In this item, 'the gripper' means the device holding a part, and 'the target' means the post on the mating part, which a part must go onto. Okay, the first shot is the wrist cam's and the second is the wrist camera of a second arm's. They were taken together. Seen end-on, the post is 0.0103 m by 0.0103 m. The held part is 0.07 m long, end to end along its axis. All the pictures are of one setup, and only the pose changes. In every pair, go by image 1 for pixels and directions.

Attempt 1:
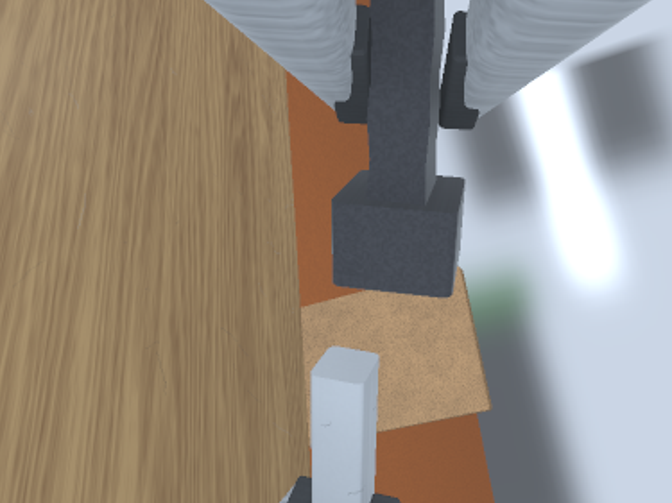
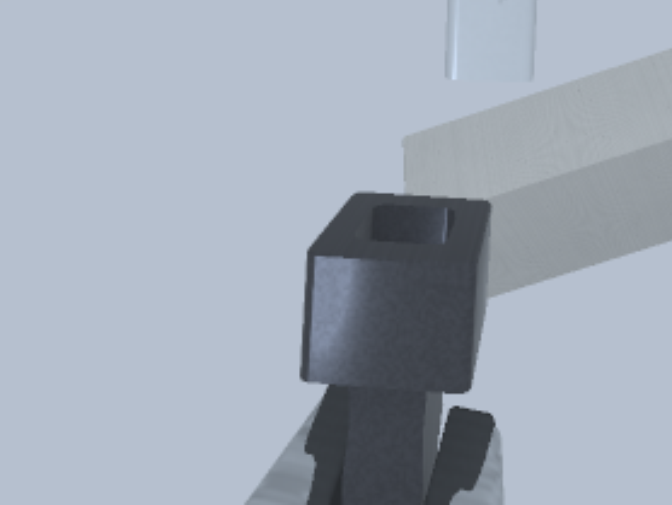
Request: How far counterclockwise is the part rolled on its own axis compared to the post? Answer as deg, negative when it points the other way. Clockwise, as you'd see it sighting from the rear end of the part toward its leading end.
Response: 5
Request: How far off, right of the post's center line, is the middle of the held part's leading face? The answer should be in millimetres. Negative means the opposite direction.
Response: 9.3
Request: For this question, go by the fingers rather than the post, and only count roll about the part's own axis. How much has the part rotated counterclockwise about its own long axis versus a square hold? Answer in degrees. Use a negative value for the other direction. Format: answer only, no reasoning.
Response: -9
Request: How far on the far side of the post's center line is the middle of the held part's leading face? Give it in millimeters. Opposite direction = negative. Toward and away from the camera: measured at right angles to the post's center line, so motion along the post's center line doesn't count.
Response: -1.0
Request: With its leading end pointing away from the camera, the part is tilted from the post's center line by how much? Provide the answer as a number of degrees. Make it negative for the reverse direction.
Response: 4
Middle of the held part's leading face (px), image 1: (401,266)

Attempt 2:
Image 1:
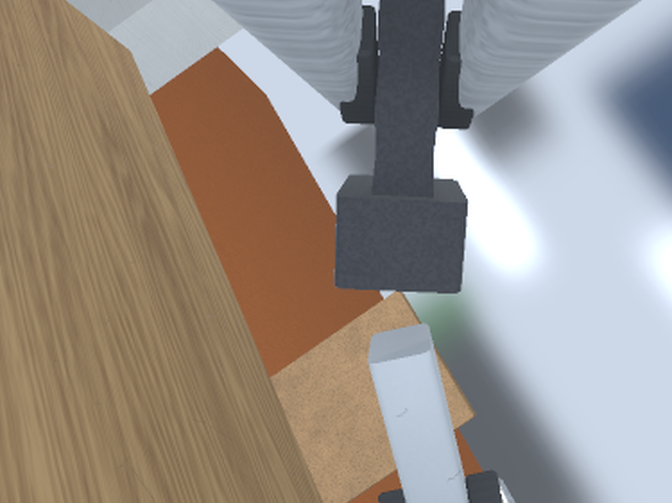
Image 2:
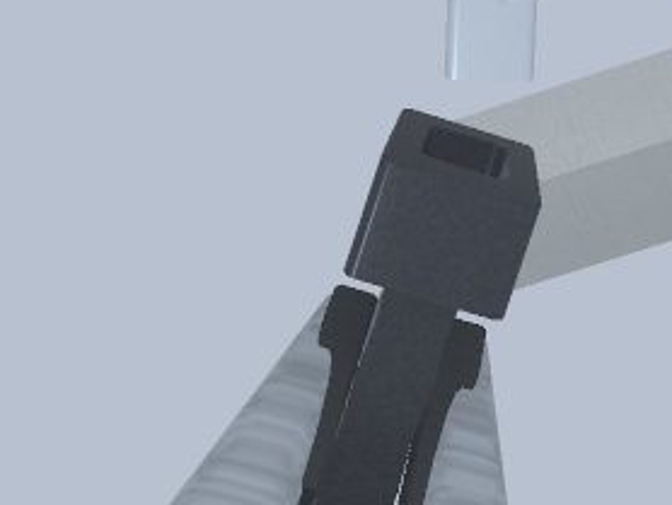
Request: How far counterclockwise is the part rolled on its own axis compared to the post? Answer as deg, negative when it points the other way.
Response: 0
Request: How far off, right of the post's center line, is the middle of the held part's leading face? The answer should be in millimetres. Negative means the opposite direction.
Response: 2.8
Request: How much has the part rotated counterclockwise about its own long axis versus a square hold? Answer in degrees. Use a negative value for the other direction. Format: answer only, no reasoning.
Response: 0
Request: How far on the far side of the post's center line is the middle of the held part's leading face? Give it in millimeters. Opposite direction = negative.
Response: 3.2
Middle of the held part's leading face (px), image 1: (399,269)
